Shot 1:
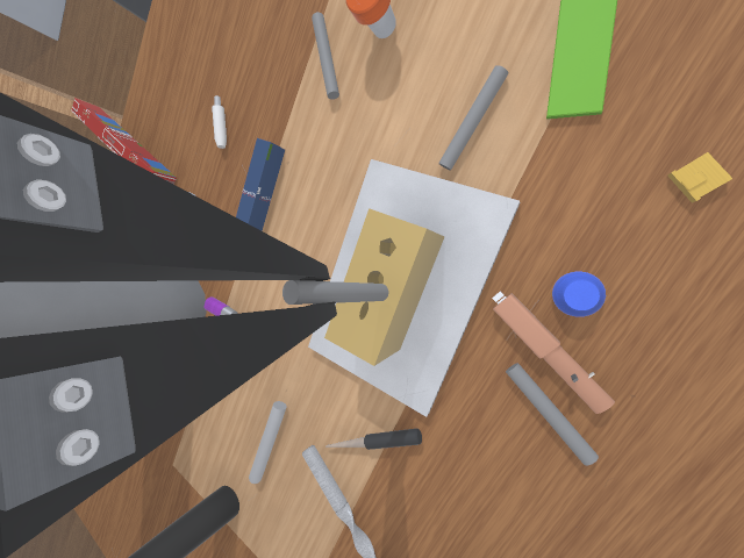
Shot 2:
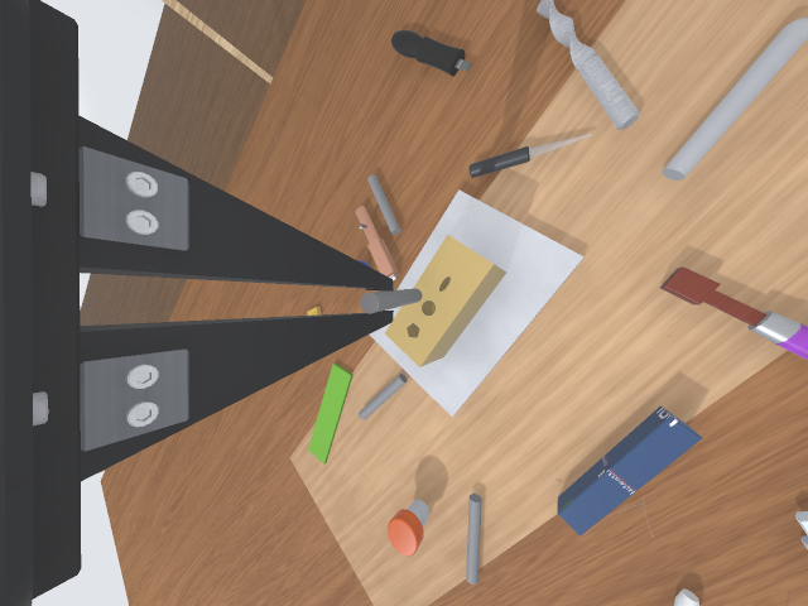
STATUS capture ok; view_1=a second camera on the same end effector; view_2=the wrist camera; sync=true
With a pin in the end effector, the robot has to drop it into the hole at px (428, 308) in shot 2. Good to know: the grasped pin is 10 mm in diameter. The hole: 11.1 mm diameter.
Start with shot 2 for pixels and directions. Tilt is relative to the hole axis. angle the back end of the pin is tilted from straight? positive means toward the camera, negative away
+9°

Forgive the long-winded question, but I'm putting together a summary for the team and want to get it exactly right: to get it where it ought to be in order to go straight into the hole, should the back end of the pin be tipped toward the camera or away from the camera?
Away

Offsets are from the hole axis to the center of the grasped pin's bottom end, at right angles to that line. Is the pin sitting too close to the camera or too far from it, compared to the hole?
Too far

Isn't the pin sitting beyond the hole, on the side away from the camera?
Yes

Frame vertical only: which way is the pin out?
Toward the top

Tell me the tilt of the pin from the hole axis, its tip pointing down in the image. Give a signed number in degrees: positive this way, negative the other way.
-5

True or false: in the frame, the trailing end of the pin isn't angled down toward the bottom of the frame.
False
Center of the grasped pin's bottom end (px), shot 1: [381, 292]
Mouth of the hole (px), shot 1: [375, 279]
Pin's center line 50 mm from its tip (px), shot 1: [320, 292]
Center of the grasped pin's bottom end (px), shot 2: [415, 295]
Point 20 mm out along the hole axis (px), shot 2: [415, 308]
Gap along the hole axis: 9 mm
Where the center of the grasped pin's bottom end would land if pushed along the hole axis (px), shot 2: [421, 296]
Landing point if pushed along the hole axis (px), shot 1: [387, 291]
